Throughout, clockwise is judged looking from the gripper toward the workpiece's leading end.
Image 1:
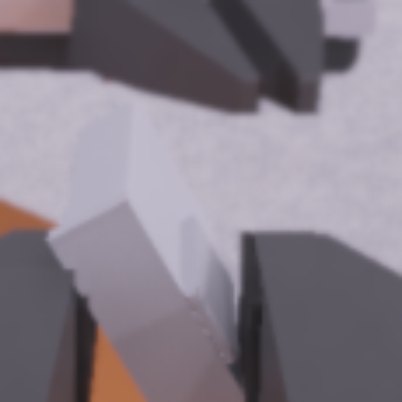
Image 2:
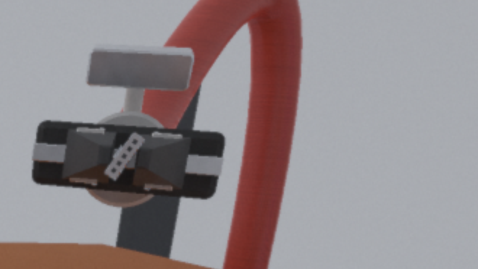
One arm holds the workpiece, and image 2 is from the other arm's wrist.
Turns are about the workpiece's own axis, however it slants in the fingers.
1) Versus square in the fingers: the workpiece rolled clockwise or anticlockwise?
anticlockwise

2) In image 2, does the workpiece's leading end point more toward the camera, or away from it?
toward

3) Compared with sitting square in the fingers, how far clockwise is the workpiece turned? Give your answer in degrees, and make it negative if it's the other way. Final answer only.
-29.3
